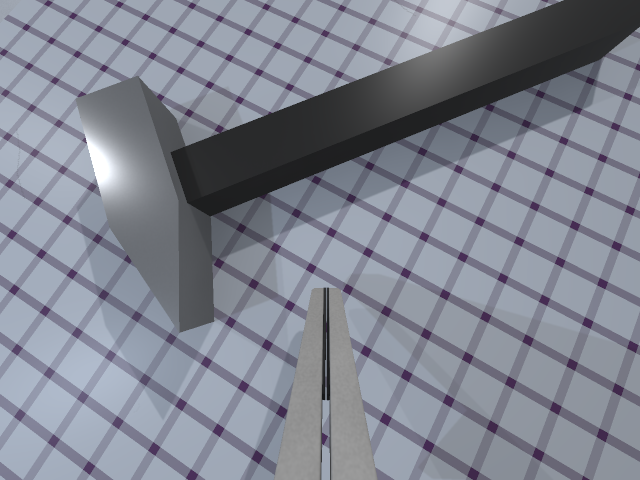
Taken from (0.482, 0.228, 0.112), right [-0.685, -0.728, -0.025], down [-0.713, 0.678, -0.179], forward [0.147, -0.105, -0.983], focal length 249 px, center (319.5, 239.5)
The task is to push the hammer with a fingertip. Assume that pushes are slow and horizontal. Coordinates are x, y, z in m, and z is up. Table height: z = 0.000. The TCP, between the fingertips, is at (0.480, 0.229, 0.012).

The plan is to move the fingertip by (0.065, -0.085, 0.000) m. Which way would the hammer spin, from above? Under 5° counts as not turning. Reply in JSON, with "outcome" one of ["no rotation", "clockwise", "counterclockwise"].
{"outcome": "counterclockwise"}

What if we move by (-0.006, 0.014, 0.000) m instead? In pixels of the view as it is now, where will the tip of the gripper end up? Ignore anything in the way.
(310, 327)

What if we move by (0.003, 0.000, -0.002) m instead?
(320, 284)

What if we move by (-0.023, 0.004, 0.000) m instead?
(361, 343)
